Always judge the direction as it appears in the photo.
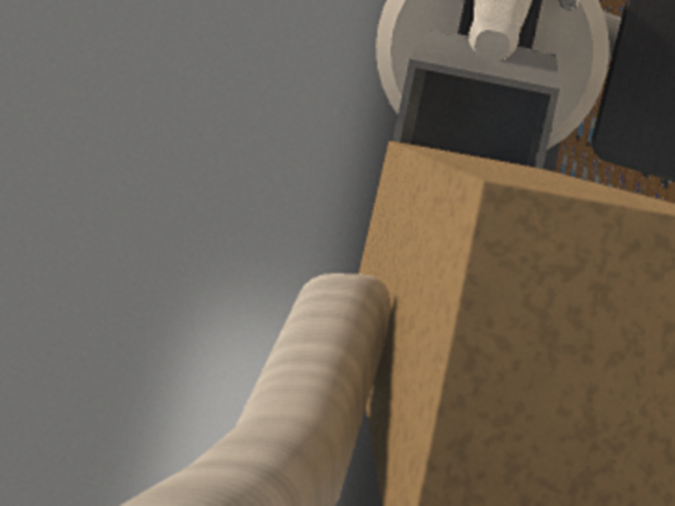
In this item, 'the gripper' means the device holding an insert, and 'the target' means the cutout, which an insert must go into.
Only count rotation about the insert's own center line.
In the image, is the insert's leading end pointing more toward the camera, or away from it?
Away
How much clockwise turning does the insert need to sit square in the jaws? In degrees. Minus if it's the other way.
-9
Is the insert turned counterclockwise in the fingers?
No
